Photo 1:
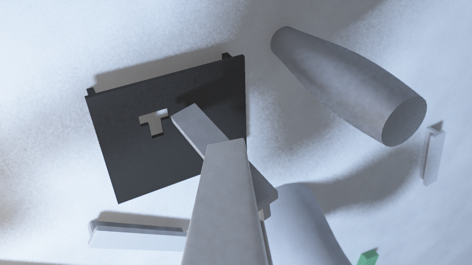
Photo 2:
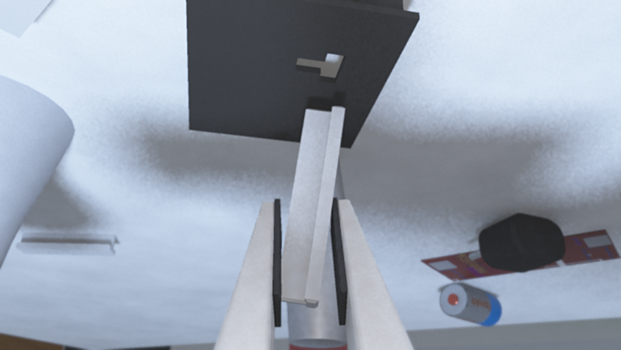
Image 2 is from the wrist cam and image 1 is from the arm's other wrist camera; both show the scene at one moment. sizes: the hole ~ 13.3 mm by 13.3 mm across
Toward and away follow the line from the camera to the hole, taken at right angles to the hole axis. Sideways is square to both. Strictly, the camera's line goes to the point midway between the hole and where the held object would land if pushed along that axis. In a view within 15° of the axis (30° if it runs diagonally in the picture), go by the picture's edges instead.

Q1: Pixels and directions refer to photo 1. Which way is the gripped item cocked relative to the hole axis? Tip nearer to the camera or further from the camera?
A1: Nearer
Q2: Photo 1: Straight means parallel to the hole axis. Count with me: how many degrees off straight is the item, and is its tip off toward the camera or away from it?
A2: 7.7 degrees, toward the camera.
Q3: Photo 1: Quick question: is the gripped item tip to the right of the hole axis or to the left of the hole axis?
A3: Right
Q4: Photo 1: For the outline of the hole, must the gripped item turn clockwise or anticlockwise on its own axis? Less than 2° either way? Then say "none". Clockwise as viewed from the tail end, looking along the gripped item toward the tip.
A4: Clockwise
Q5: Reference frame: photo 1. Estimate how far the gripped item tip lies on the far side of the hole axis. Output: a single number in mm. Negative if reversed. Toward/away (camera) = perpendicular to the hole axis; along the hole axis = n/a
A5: -0.5
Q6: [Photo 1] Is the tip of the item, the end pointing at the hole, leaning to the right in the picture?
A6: No
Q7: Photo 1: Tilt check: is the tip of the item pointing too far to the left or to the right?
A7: left
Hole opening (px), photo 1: [156, 124]
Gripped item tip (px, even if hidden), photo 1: [184, 118]
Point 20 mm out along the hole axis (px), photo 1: [171, 149]
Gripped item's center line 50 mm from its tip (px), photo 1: [252, 194]
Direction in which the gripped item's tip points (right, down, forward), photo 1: [-0.55, -0.57, 0.61]
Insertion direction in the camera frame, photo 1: [-0.45, -0.53, 0.72]
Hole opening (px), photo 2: [318, 67]
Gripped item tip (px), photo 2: [325, 112]
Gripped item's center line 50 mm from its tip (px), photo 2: [301, 272]
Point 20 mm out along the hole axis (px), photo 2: [317, 125]
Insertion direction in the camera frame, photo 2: [0.03, -0.90, 0.44]
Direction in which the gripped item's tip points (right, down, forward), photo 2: [0.15, -0.93, 0.35]
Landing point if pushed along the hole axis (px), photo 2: [325, 91]
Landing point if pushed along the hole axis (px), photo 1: [178, 109]
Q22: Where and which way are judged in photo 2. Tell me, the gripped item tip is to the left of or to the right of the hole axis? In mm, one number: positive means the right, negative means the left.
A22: 2.2
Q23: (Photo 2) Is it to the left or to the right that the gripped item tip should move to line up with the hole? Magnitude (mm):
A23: Left, 2.2 mm
